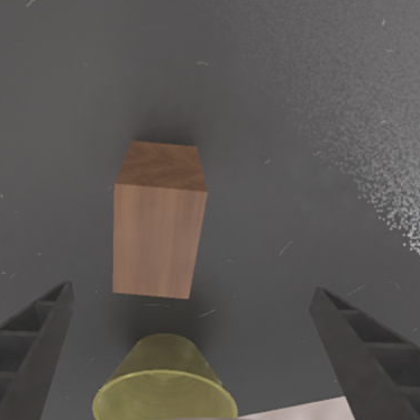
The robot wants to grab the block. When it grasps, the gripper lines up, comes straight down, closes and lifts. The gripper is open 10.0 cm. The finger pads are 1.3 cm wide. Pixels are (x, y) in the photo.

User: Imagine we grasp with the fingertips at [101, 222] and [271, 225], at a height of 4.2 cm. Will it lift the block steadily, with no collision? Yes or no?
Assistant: Yes
